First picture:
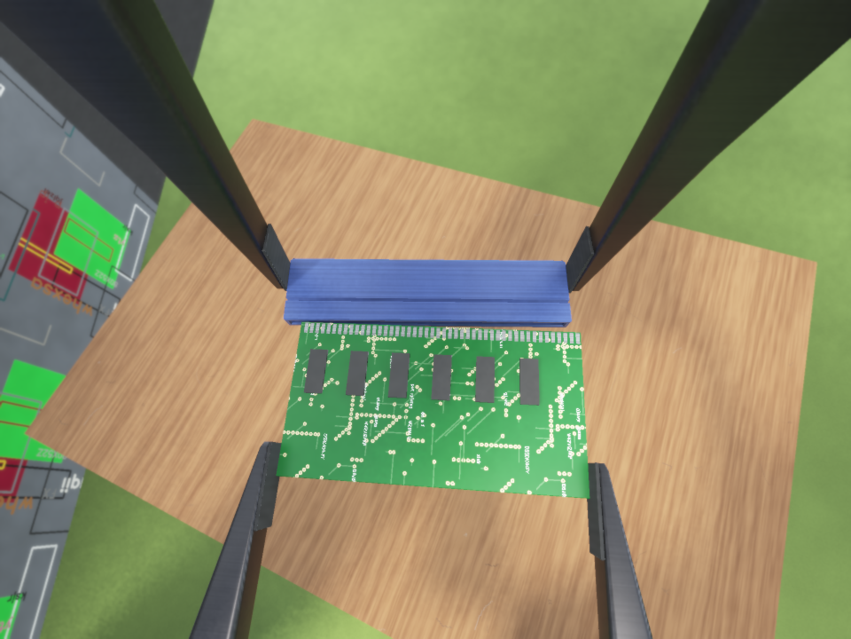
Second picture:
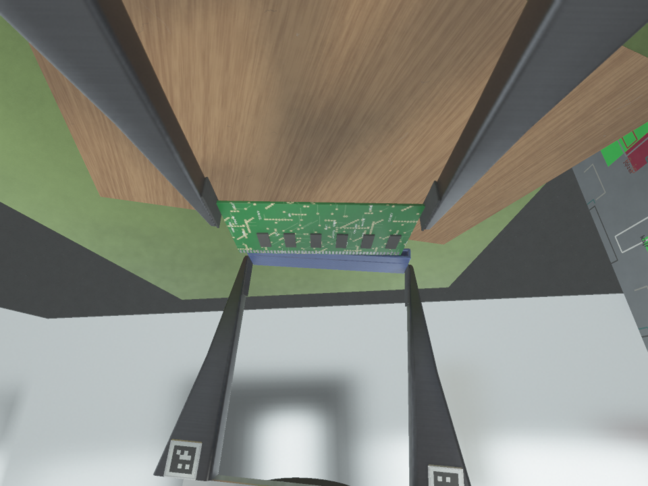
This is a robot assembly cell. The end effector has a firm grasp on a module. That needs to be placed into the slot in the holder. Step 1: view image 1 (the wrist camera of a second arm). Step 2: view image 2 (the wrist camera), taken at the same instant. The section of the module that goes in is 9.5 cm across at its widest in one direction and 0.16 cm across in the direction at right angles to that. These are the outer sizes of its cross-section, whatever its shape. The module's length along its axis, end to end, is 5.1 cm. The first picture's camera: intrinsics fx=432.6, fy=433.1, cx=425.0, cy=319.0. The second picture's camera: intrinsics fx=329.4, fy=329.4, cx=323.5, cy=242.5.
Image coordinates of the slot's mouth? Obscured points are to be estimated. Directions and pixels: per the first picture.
[427, 323]
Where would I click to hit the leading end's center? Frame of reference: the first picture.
[437, 327]
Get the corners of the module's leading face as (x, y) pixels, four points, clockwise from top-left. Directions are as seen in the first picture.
[308, 321], [573, 331], [571, 333], [309, 323]
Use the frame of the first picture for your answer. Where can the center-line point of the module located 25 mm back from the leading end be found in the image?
[432, 400]
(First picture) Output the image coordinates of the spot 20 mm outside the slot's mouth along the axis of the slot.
[426, 379]
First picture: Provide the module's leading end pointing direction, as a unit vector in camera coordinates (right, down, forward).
[0.06, -0.94, 0.33]
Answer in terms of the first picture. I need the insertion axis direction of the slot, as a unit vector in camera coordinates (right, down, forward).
[0.01, -0.95, 0.33]
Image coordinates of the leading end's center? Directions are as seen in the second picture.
[320, 252]
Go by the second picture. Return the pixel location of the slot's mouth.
[326, 248]
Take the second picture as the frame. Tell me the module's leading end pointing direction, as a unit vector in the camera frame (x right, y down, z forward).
[-0.02, 0.47, 0.88]
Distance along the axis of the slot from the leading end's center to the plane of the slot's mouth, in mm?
2.7 mm
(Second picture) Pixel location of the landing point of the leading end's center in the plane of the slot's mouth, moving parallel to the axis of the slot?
[320, 254]
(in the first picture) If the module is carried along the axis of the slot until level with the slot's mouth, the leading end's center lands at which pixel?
[437, 319]
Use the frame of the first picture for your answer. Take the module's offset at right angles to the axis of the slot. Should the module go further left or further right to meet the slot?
left
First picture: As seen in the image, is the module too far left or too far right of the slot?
Too far right
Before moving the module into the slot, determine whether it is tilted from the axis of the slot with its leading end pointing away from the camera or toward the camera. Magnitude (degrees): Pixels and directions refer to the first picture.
0°
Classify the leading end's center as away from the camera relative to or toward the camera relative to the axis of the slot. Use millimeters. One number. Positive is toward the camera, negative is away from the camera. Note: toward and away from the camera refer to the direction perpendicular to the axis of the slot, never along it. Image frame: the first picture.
4.3
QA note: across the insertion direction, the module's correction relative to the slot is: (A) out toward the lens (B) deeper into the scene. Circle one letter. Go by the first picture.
B
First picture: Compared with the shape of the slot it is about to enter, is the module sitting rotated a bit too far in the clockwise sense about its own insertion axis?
No
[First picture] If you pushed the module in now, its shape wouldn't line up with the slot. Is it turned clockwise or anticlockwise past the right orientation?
It's turned anticlockwise past it.
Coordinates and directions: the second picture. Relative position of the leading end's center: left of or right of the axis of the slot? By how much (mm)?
4.0 mm left
